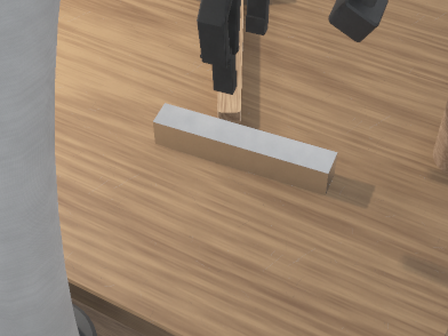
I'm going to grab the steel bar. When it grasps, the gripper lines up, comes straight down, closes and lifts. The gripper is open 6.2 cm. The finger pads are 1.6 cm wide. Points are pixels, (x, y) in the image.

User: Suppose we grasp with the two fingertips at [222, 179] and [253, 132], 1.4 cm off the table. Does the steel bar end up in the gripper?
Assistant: Yes
